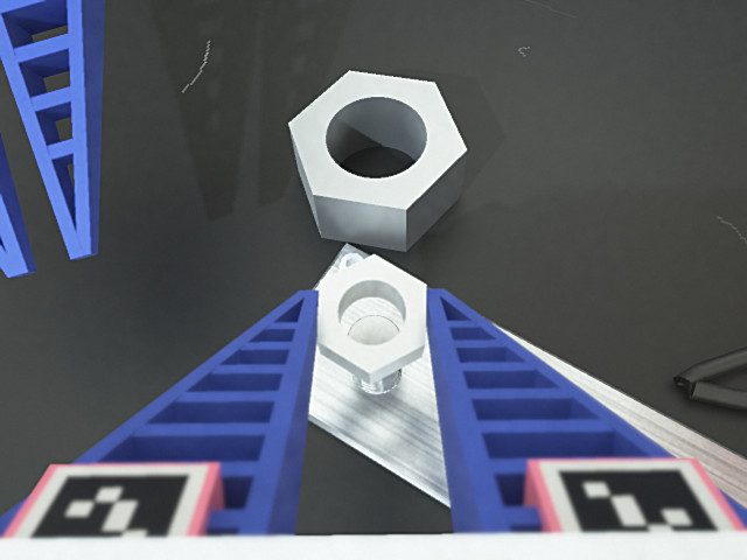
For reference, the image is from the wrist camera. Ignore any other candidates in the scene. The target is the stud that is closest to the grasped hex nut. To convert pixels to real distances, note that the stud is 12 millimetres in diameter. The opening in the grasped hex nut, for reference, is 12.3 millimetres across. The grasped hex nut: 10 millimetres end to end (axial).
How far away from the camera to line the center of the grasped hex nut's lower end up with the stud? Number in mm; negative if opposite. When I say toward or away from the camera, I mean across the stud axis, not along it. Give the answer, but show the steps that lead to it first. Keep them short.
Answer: Leading end at (372, 327), stud at (373, 339)
Gap along the axis ≈ 13.0 mm
Pushed straight on, it lands at (374, 352)
Its miss has a component of 13.1 px towards the camera
Scale that way ≈ 4.48 px/mm
Offset = 13.1 / 4.48 = 2.9 mm
Answer: +2.9

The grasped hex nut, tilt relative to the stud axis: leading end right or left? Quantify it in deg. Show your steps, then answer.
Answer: Leading end at (372, 327)
10 mm back along its center line: (371, 312)
If it were straight, that would be at (370, 305)
The difference has a component of 1.2 px right
At about 5.59 px/mm, that's 1.2 / 5.59 = 0.2 mm
Its tail end leans asin(0.2 / 10) = 1° that way, so its leading end points left
Answer: Left, 1°

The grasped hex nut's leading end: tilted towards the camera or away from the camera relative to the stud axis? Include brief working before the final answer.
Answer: Leading end at (372, 327)
10 mm back along its center line: (371, 312)
If it were straight, that would be at (370, 305)
The difference has a component of 6.6 px towards the camera
At about 5.08 px/mm, that's 6.6 / 5.08 = 1.3 mm
Its tail end leans asin(1.3 / 10) = 7° that way, so its leading end points away from the camera
Answer: Away
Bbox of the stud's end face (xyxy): [346, 314, 401, 365]
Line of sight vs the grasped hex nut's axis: 16°
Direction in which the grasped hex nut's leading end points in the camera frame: [0.00, 0.33, 0.94]
